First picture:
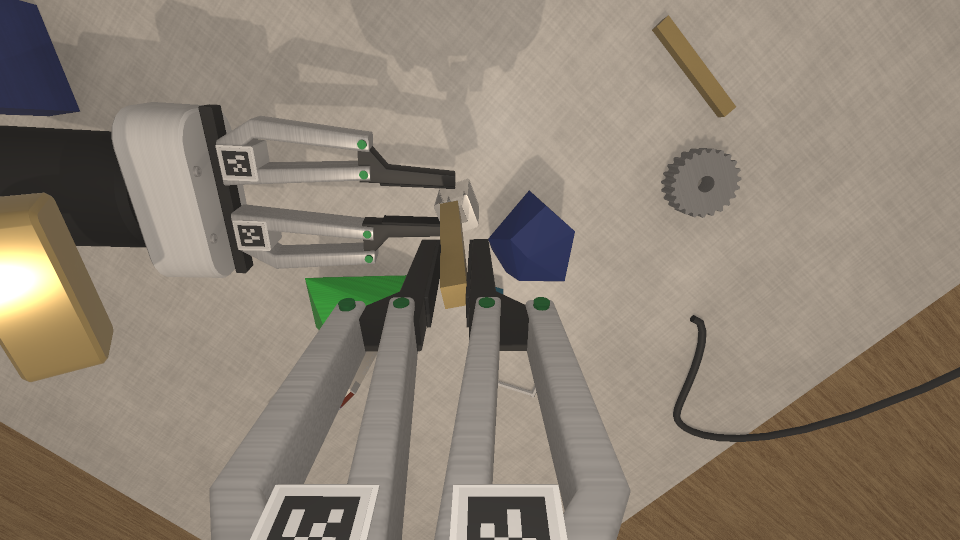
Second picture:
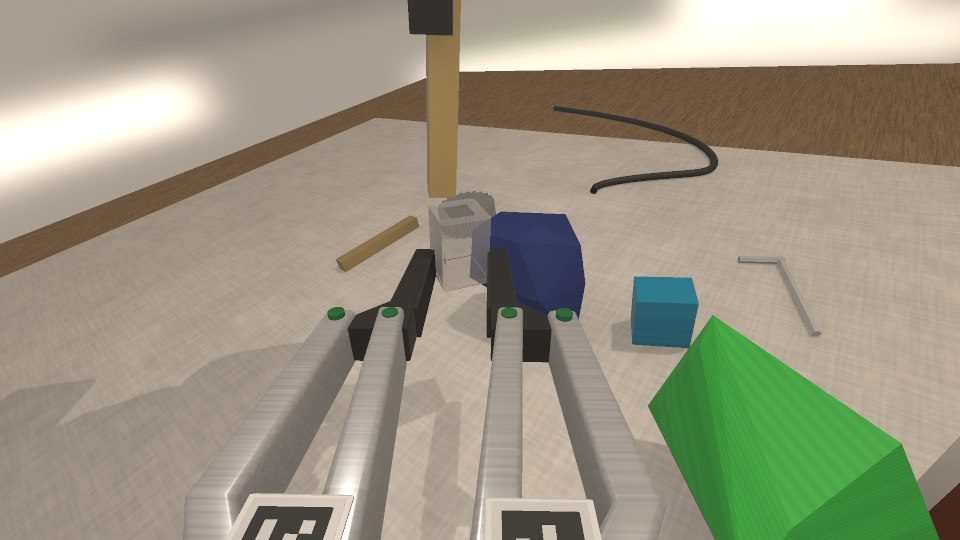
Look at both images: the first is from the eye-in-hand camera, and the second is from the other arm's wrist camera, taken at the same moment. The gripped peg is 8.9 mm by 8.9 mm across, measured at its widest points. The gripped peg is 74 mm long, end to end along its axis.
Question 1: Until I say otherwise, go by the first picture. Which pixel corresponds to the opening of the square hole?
(456, 216)
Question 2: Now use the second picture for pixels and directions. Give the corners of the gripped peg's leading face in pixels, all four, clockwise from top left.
(427, 189), (452, 189), (456, 197), (429, 198)
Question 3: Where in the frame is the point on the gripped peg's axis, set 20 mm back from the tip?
(441, 133)
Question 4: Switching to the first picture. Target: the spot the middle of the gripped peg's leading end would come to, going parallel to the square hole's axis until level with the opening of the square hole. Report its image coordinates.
(451, 204)
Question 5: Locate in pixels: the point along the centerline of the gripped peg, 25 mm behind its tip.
(451, 232)
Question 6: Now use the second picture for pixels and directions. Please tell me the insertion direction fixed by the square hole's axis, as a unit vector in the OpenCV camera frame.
[-0.03, 0.83, 0.56]
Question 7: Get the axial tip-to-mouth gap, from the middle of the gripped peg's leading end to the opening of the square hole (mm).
7.8
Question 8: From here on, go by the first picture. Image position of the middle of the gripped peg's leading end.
(450, 210)
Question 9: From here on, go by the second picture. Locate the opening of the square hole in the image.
(458, 211)
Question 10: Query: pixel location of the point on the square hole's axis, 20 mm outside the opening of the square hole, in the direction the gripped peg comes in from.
(458, 157)
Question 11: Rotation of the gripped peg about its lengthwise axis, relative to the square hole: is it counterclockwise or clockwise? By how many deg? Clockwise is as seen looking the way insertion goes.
10° clockwise
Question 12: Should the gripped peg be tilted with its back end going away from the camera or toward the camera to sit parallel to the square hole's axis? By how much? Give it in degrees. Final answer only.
6° toward
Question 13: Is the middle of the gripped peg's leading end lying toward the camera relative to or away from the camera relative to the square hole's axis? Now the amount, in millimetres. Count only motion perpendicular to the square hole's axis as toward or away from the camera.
2.1 mm toward
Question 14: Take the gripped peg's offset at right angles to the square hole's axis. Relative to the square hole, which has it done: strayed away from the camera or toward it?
toward
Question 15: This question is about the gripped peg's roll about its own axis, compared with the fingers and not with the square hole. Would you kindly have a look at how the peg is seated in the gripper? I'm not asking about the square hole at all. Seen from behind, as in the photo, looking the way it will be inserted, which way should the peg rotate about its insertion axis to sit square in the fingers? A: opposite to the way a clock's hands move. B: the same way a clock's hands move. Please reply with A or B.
B
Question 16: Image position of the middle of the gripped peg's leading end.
(441, 193)
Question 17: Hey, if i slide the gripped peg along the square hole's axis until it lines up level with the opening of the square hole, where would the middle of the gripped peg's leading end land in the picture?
(441, 213)
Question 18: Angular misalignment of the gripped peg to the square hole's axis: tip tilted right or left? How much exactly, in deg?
2° left
